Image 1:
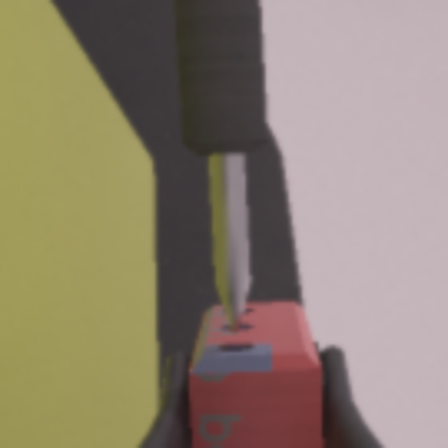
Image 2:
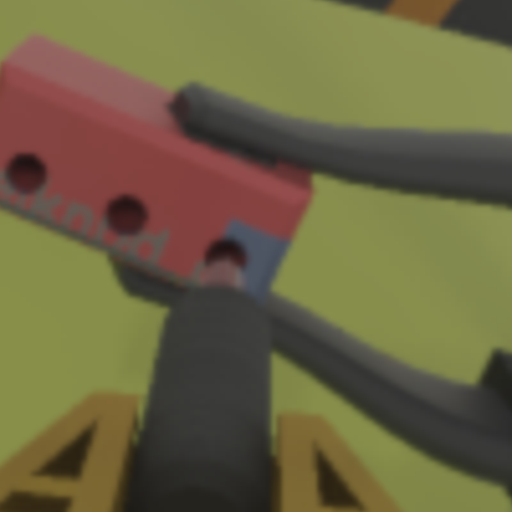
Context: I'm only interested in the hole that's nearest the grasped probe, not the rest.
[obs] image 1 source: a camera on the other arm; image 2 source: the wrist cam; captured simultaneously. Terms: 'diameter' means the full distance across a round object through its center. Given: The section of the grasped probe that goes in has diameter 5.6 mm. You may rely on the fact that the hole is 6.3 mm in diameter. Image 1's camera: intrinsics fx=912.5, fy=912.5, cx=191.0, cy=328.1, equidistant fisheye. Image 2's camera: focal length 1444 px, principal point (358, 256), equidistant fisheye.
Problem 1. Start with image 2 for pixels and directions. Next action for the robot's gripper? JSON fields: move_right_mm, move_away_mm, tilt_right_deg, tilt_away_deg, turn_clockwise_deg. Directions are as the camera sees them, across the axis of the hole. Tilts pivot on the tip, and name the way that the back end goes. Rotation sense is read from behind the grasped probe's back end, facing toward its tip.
{"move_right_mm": 0.0, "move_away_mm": 0.1, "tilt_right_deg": 0, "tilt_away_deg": 0, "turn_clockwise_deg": 0}
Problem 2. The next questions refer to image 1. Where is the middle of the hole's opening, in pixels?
(235, 347)
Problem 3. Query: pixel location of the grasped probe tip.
(235, 332)
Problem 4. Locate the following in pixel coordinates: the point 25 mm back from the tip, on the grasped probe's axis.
(227, 180)
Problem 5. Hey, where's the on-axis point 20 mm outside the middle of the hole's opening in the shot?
(229, 225)
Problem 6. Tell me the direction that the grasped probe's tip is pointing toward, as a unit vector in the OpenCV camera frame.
[0.06, 0.98, 0.20]
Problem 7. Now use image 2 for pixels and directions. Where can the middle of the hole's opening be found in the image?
(226, 258)
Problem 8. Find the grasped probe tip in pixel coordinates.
(225, 262)
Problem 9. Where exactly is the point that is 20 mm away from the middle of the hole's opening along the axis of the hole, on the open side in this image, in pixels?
(221, 302)
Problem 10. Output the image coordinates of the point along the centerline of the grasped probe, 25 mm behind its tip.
(218, 320)
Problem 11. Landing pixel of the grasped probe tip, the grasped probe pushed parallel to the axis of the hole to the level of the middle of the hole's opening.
(226, 257)
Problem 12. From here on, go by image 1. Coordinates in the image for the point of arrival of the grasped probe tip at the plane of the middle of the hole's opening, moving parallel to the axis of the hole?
(236, 347)
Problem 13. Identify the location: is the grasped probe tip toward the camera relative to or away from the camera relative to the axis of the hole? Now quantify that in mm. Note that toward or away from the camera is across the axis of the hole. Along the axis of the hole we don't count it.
0.0 mm
